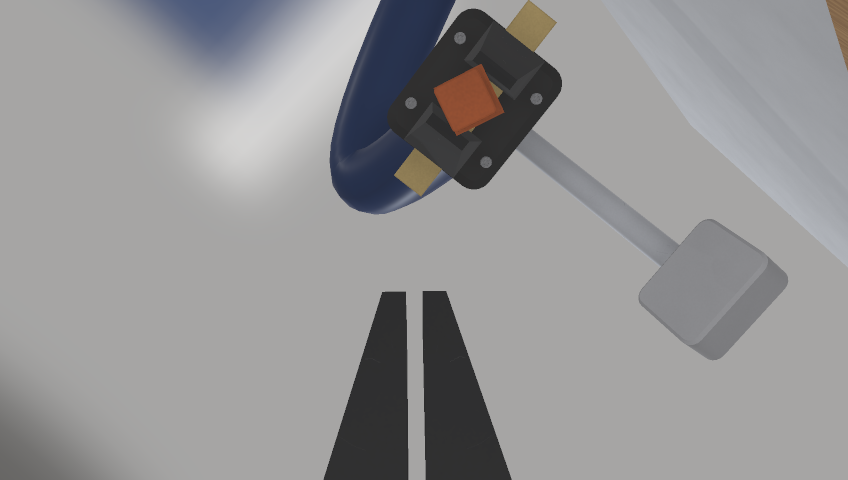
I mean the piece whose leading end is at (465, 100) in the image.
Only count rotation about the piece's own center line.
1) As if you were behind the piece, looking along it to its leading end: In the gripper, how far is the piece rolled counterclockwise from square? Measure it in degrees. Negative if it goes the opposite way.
26
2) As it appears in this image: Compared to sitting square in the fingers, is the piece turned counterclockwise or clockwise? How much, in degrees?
Clockwise, 26°
